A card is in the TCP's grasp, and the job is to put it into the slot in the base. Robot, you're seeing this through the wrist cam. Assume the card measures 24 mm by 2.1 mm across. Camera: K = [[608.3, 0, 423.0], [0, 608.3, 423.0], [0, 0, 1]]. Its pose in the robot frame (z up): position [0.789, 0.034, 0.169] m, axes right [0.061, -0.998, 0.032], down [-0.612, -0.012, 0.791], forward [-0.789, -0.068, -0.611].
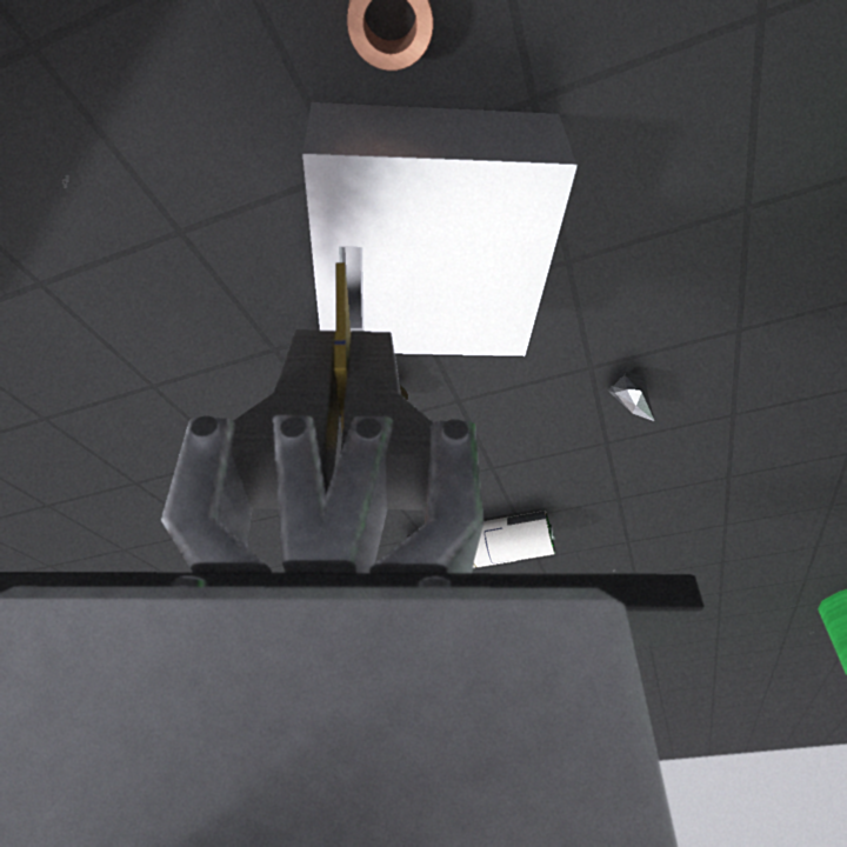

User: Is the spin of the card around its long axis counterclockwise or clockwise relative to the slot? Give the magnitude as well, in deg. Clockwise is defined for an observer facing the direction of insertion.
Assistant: 1 deg counterclockwise
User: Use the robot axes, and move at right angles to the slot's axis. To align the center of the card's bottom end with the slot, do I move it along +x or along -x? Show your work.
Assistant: Move right ≈ 1.9 mm, along [-0.09, -1.00, 0.00]
Move to the far side ≈ 6.3 mm, along [-1.00, 0.09, 0.00]
x: 1.9 × -0.09 + 6.3 × -1.0 = -6.5 mm
Answer: -x
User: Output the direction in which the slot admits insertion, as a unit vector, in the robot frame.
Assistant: [0.00, 0.00, -1.00]
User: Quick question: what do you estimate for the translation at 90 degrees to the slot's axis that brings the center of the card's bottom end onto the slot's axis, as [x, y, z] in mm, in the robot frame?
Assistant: [-6.4, -1.3, 0.0]
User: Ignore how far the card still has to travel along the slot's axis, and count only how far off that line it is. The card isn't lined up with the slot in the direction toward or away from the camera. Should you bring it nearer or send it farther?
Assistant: Farther
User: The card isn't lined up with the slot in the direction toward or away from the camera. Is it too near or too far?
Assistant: Too near
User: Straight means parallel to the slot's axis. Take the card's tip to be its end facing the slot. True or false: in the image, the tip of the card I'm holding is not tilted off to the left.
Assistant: False
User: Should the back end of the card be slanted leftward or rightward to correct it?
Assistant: It should be slanted leftward.
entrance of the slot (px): [352, 291]
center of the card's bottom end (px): [343, 303]
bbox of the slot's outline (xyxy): [341, 248, 362, 329]
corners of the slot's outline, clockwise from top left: [341, 248], [360, 248], [362, 329], [345, 329]
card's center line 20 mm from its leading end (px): [344, 365]
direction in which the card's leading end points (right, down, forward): [-0.08, -0.79, 0.61]
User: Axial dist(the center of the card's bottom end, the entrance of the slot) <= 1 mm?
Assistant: no
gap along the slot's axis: 11.8 mm
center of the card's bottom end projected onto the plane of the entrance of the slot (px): [346, 271]
